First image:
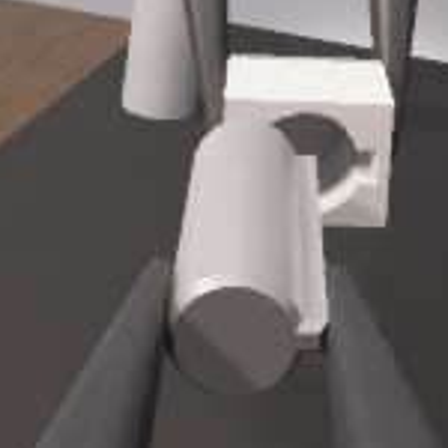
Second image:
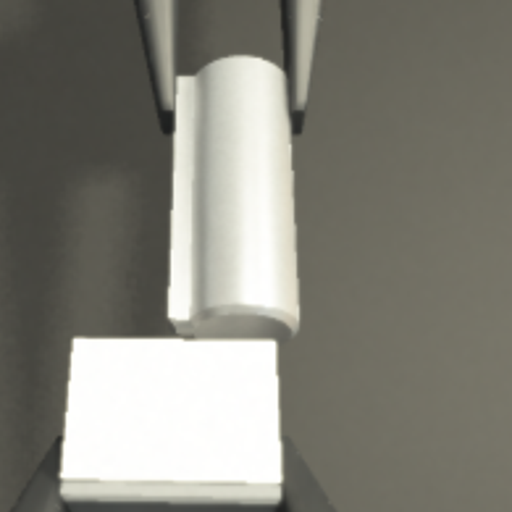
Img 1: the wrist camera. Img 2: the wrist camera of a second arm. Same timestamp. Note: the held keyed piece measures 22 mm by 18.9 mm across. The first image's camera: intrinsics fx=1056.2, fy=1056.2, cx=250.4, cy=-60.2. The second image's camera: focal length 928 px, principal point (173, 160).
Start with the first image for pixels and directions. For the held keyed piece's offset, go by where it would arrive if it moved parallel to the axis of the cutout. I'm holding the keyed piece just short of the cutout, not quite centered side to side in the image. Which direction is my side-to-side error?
Leftward.

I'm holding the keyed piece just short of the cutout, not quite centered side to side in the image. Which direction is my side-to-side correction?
Rightward.

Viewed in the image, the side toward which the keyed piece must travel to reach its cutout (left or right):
Right

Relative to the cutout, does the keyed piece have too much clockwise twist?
No.

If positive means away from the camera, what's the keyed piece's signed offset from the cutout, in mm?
-2.5 mm

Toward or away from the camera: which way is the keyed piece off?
Toward the camera
